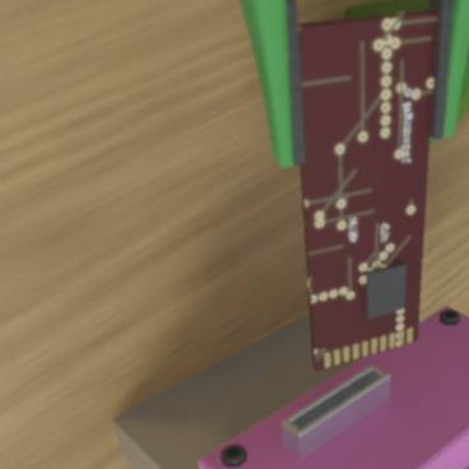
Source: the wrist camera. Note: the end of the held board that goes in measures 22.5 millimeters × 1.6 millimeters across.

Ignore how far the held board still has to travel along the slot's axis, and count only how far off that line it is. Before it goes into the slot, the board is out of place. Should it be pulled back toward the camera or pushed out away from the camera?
Pushed out
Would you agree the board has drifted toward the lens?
Yes
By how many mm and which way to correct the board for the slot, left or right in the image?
6 mm left
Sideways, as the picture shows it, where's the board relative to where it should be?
Too far right
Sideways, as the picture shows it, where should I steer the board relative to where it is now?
Further left
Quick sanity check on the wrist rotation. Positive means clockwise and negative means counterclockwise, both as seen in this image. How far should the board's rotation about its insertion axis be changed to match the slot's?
-19°
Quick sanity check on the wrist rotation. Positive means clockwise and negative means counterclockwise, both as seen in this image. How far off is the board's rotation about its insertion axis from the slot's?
19°
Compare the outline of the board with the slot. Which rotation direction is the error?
Clockwise
